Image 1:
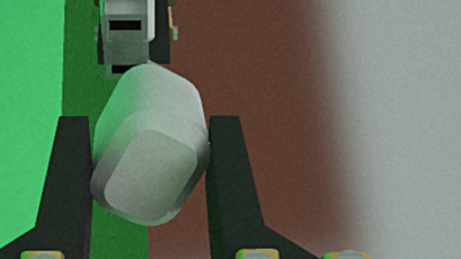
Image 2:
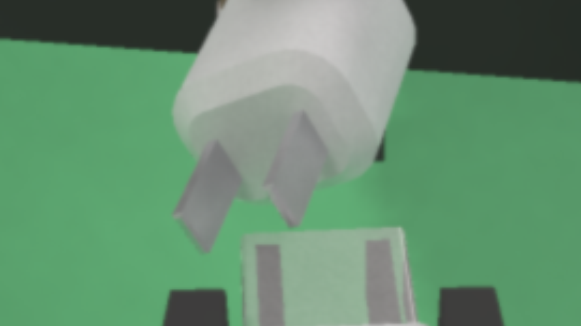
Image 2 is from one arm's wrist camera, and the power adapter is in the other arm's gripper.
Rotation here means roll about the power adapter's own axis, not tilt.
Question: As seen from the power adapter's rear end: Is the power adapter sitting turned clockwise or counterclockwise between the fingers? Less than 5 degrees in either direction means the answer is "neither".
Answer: Clockwise

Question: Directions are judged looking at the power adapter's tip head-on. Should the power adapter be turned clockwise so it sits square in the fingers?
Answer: Yes

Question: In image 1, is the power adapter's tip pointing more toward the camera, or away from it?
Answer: Away

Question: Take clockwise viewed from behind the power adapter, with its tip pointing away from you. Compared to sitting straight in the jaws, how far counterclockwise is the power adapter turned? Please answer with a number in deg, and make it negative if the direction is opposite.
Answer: -28
